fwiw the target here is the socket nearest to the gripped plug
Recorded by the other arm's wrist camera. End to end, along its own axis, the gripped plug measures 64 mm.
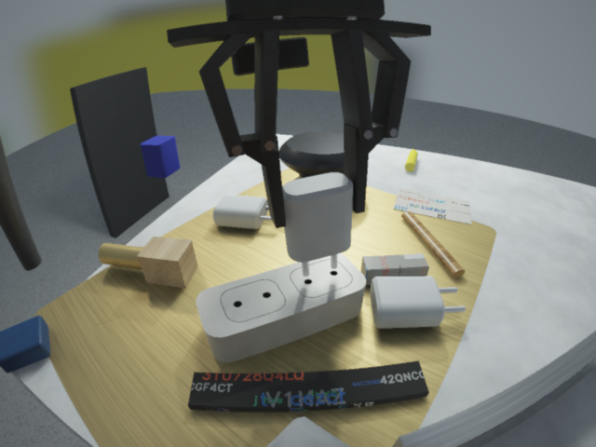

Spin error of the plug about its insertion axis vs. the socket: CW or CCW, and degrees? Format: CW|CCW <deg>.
CW 9
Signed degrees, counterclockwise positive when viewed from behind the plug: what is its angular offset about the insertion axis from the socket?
-9
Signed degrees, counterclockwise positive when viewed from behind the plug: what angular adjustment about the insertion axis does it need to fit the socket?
+9
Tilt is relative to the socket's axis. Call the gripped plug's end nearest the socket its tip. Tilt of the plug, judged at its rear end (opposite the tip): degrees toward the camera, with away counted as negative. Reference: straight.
4°
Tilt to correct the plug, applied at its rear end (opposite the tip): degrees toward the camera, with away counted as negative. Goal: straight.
-4°
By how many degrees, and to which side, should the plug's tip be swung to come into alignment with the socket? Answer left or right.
3 degrees, left
